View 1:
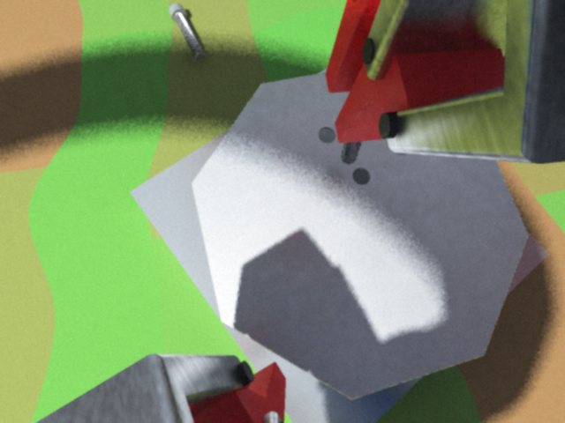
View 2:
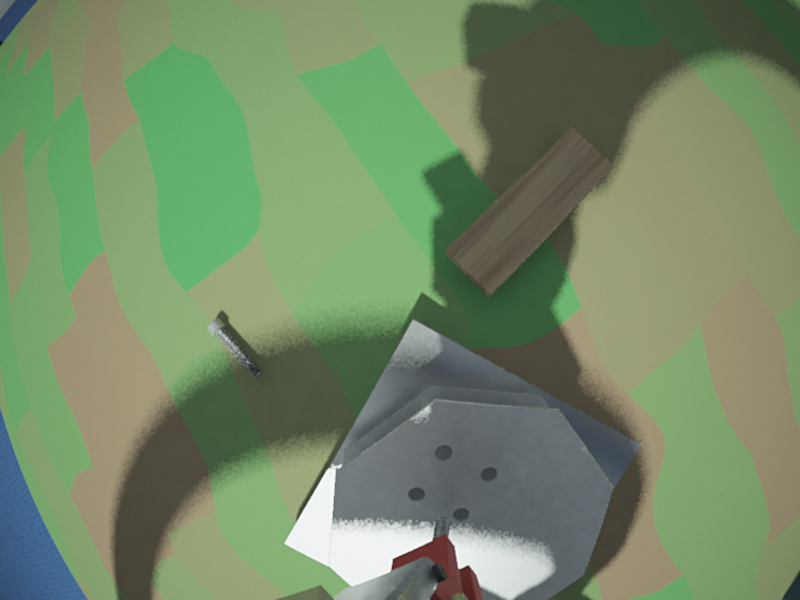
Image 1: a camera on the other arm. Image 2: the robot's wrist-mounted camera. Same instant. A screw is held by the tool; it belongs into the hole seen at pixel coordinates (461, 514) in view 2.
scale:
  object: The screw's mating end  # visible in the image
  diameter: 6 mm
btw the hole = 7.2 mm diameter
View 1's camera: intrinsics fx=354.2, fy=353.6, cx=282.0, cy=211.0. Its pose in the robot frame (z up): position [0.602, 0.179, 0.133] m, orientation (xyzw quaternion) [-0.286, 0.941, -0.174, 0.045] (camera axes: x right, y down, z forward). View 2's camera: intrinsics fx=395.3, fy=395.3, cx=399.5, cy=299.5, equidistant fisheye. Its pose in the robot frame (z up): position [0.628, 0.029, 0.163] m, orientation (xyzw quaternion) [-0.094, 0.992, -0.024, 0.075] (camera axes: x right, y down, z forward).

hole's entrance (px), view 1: (361, 176)
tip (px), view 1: (348, 157)
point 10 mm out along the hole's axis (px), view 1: (369, 166)
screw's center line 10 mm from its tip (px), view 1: (352, 144)
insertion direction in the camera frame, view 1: [-0.10, 0.25, 0.96]
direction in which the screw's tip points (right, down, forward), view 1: [0.04, 0.31, 0.95]
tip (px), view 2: (443, 521)
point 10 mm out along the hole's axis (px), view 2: (464, 527)
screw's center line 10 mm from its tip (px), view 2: (440, 534)
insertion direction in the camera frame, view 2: [0.03, 0.00, 1.00]
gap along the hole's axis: 7 mm
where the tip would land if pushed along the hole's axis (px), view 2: (442, 512)
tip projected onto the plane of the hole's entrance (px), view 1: (343, 164)
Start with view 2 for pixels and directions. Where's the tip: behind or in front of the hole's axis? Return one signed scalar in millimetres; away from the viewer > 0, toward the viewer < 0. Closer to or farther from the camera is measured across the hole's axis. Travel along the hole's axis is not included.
-3
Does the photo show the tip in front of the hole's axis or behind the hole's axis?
in front
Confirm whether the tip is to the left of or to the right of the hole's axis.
left
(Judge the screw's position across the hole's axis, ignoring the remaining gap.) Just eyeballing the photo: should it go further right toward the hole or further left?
It should go further right.
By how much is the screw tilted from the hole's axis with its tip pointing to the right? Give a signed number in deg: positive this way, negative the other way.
9
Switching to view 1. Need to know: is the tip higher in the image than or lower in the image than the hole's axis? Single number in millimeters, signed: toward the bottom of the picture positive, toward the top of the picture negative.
-5
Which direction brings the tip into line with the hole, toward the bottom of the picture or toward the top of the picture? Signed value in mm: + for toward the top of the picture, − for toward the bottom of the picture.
-5
